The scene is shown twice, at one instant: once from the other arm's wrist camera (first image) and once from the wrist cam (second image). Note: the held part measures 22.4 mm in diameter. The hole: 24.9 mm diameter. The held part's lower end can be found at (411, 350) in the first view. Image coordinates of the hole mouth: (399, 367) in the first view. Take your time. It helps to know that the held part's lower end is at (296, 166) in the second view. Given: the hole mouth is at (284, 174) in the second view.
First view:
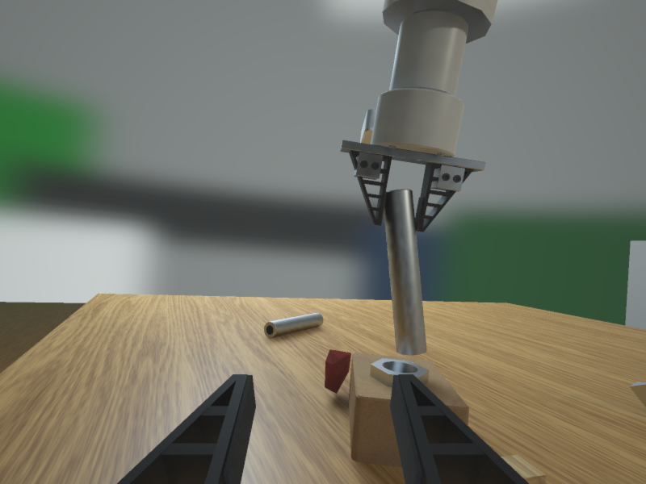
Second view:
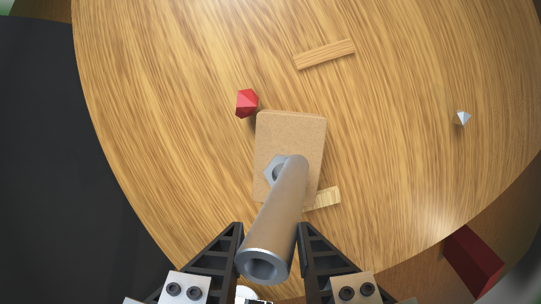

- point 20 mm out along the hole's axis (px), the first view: (401, 339)
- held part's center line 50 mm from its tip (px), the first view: (405, 284)
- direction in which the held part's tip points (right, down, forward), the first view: [0.08, 1.00, -0.03]
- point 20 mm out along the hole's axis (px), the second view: (284, 183)
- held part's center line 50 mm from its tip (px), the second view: (288, 190)
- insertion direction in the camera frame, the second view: [0.07, -0.28, 0.96]
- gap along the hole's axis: 9.0 mm
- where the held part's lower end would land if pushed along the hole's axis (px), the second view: (296, 162)
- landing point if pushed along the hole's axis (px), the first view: (410, 362)

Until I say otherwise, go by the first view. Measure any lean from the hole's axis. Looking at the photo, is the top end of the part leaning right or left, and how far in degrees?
Left, 9°

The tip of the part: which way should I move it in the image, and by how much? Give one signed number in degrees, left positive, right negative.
9°

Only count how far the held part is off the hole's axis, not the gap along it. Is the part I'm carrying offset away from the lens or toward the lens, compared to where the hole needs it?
It's offset away from the lens.

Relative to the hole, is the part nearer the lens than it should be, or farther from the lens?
Farther
